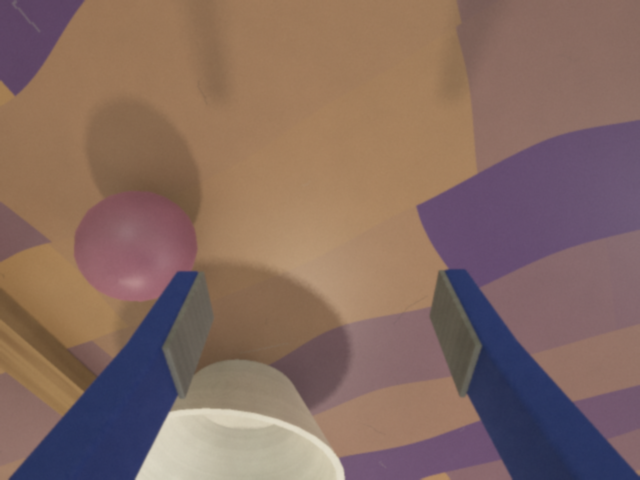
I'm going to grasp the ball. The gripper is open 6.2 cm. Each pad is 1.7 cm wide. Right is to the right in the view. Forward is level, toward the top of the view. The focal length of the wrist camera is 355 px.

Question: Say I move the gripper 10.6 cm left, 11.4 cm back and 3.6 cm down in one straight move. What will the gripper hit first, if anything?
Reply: The bowl

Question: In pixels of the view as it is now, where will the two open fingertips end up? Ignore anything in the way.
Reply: (61, 417) and (178, 416)

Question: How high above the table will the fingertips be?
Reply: 1.4 cm
